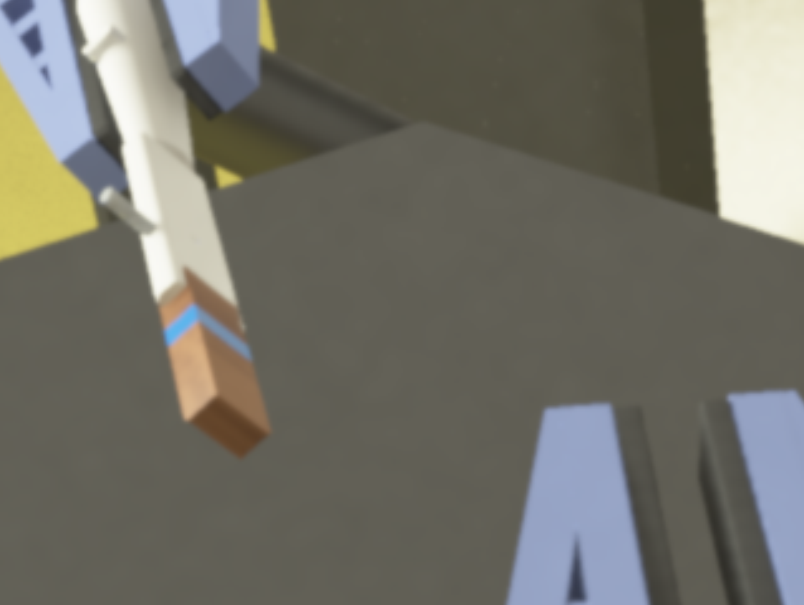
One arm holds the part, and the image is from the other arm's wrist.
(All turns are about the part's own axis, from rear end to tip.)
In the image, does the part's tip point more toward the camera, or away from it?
Toward

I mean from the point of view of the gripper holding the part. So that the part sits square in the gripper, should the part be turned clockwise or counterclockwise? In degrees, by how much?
Counterclockwise, 7°

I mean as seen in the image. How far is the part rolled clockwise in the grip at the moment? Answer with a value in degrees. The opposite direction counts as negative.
-7
